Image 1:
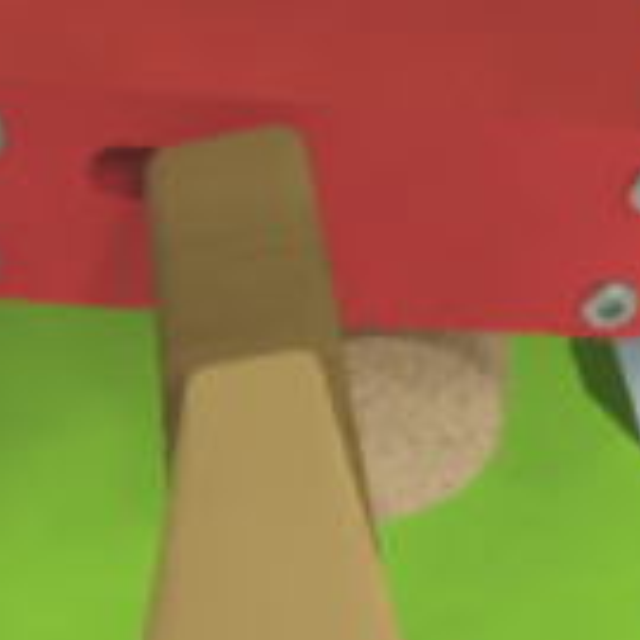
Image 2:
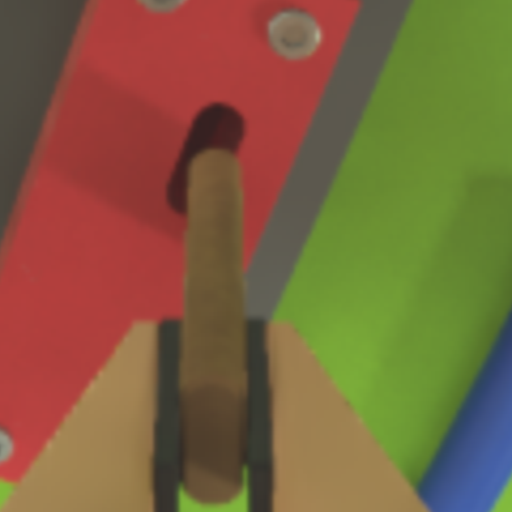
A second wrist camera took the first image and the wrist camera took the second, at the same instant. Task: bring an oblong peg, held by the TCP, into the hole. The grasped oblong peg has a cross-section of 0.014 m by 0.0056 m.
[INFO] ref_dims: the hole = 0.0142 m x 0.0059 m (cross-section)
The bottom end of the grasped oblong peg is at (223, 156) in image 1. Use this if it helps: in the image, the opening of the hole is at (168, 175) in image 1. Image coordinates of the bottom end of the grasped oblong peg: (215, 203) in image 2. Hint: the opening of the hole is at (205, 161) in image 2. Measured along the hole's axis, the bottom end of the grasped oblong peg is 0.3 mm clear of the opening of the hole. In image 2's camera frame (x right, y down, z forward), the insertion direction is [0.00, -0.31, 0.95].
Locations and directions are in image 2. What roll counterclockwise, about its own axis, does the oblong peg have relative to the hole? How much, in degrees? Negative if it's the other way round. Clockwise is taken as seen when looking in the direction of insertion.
20
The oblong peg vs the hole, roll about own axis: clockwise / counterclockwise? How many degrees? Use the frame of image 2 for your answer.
counterclockwise, 20°
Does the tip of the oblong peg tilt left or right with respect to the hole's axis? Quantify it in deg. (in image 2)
right, 1°
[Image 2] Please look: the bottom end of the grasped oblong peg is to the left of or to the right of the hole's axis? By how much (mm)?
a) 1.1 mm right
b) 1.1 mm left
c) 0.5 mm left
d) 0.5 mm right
a
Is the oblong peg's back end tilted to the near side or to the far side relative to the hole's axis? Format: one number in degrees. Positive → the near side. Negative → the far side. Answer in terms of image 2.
-1
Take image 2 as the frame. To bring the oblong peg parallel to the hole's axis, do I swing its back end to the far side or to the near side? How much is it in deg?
near side, 1°
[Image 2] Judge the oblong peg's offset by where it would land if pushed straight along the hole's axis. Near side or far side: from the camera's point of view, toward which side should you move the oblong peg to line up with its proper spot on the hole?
Near side
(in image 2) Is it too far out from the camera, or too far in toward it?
Too far out from the camera, 5.0 mm.
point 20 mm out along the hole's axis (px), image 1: (176, 343)
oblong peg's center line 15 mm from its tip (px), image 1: (239, 279)
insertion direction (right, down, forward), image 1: [0.00, -0.62, 0.79]
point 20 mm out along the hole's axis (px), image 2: (204, 245)
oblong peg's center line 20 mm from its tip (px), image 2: (214, 297)
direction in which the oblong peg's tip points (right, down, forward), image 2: [0.01, -0.33, 0.94]
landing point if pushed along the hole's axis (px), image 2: (215, 202)
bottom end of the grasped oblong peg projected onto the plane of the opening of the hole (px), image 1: (223, 154)
